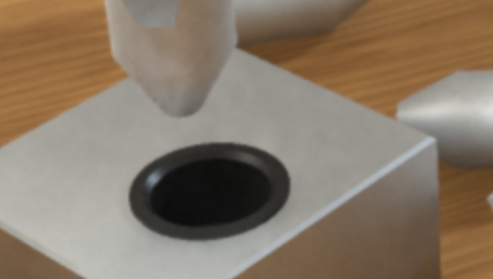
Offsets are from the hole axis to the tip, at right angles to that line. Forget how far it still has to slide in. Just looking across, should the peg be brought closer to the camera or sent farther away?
closer

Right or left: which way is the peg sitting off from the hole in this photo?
left

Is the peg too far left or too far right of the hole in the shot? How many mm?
Left, 4.3 mm
